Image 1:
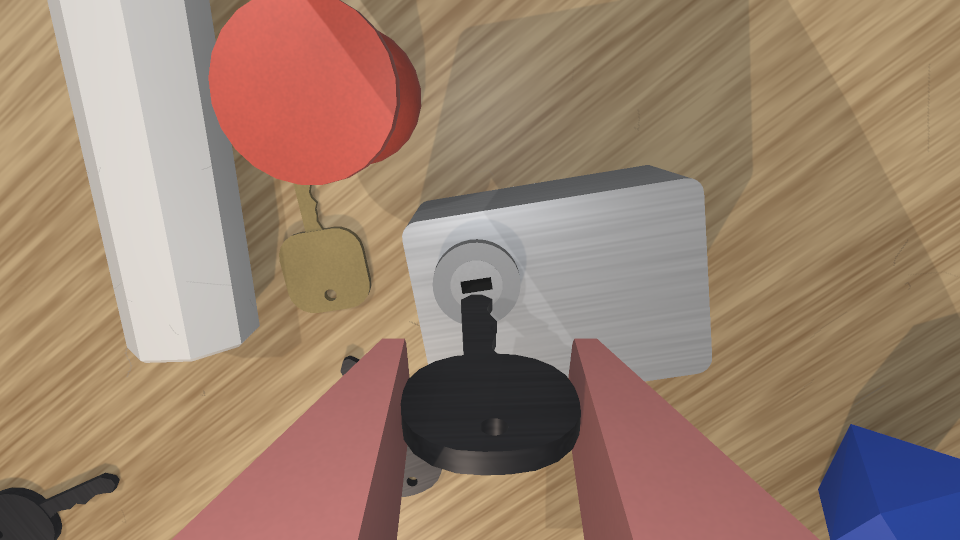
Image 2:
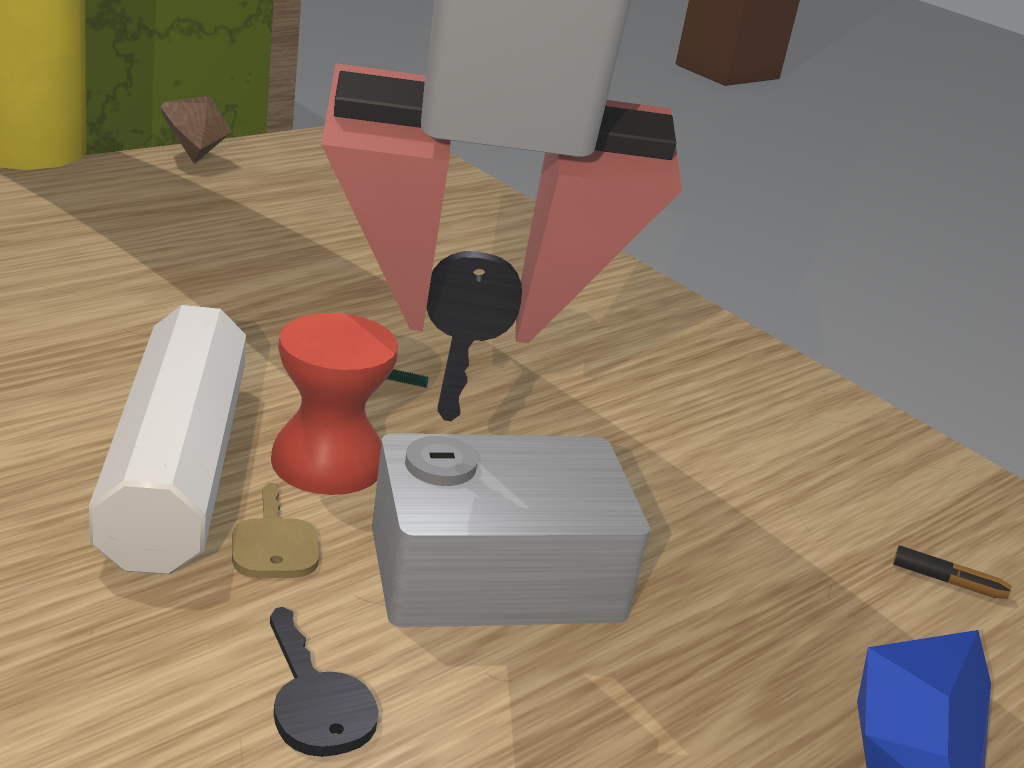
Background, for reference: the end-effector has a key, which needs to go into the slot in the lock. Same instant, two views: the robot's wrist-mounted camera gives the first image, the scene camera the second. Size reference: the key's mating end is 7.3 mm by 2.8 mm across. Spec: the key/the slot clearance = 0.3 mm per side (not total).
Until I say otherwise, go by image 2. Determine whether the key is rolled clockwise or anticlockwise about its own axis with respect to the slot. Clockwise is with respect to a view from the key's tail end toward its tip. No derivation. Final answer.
Clockwise
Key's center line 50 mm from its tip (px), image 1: [493, 431]

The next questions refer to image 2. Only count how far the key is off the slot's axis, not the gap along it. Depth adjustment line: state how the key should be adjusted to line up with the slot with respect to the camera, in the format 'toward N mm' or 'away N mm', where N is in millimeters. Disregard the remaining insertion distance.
toward 0.8 mm
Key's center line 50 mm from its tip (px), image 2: [478, 276]
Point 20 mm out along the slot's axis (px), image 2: [450, 400]
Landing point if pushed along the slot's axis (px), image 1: [476, 282]
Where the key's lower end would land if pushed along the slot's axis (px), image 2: [442, 454]
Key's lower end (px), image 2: [447, 418]
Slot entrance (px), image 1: [476, 285]
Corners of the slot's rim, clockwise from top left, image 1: [460, 281], [490, 276], [492, 289], [462, 294]
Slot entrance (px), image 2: [442, 455]
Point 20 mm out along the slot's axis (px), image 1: [476, 313]
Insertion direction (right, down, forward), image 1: [0.00, -0.28, 0.96]

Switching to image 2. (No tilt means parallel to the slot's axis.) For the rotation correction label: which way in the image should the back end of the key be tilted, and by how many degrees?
Left, 3°

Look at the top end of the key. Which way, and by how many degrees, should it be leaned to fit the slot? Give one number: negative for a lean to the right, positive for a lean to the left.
+3°

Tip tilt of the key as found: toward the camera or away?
As found, the tip is tilted 3° away from the camera.

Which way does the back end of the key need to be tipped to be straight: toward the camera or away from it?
The back end needs to be tipped away from the camera.
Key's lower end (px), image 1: [476, 299]
